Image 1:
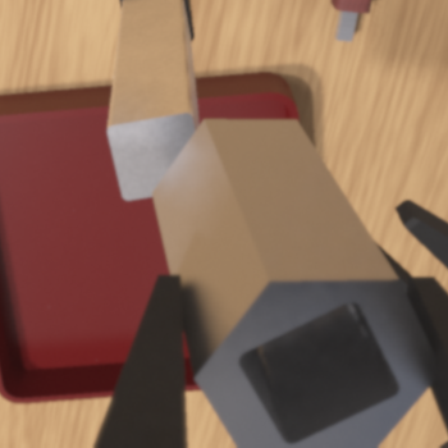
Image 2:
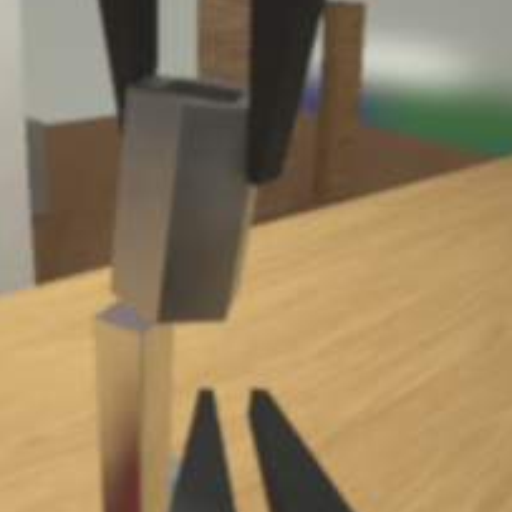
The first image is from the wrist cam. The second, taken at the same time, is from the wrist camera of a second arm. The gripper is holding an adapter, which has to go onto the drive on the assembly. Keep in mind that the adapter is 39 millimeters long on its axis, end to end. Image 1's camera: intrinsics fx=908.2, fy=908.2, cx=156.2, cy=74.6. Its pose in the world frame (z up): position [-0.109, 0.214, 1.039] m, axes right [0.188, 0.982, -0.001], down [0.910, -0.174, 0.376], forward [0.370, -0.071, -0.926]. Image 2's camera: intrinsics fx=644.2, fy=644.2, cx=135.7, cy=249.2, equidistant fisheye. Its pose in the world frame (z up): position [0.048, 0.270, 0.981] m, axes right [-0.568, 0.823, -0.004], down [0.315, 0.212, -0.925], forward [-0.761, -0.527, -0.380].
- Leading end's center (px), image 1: (242, 191)
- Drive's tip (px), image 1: (156, 157)
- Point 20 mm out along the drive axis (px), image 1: (156, 229)
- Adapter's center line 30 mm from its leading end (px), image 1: (298, 322)
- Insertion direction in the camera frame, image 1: [0.00, -0.38, 0.93]
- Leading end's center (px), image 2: (176, 292)
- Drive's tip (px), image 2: (134, 313)
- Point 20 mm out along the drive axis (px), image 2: (133, 222)
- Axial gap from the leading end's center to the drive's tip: 9.2 mm
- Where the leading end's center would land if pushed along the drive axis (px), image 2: (174, 334)
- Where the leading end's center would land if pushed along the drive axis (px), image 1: (237, 160)
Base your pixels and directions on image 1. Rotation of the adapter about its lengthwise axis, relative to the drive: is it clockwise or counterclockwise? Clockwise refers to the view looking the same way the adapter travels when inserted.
Counterclockwise
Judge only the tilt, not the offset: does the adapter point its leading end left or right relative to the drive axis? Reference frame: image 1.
Left
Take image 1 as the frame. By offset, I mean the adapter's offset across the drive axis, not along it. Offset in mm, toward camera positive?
-1.7 mm
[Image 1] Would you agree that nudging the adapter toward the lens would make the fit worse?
No
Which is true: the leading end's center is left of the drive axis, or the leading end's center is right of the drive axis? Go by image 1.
Right
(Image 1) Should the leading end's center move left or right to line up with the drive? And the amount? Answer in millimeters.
Left, 11.8 mm
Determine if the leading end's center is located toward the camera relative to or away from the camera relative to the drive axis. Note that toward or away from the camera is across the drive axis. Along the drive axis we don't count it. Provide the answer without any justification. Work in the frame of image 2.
Toward
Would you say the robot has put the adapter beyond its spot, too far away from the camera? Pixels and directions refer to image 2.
No
